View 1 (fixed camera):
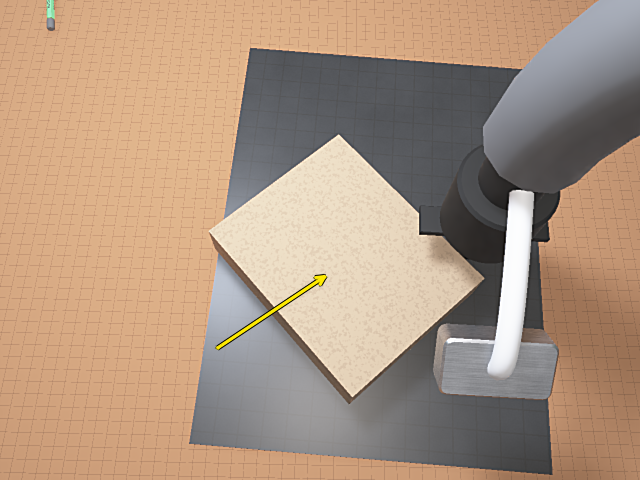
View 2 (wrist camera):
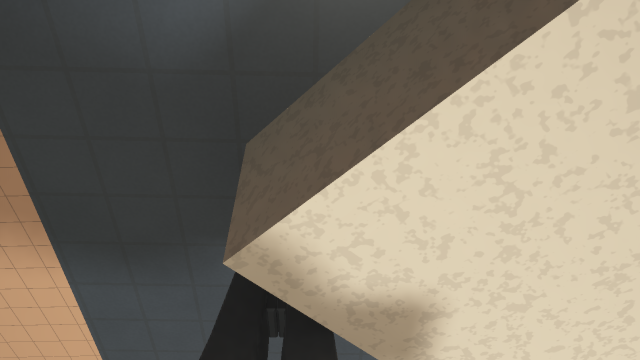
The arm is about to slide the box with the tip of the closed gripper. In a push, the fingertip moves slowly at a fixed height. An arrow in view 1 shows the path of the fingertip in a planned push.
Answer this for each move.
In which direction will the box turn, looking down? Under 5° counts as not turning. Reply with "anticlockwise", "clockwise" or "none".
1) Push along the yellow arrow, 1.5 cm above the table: none
